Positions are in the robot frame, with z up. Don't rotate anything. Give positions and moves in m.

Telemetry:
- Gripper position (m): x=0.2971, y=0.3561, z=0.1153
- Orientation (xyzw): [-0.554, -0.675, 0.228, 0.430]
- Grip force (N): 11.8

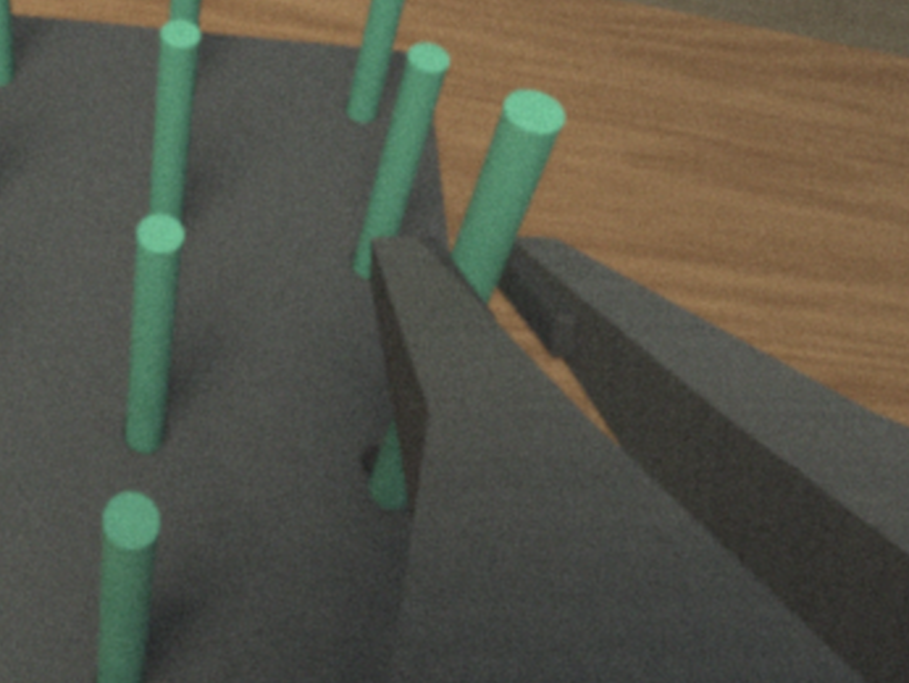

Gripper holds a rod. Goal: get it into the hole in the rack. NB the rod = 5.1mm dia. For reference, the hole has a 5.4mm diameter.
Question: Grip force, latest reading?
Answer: 11.8 N
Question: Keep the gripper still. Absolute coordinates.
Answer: x=0.2971, y=0.3561, z=0.1153
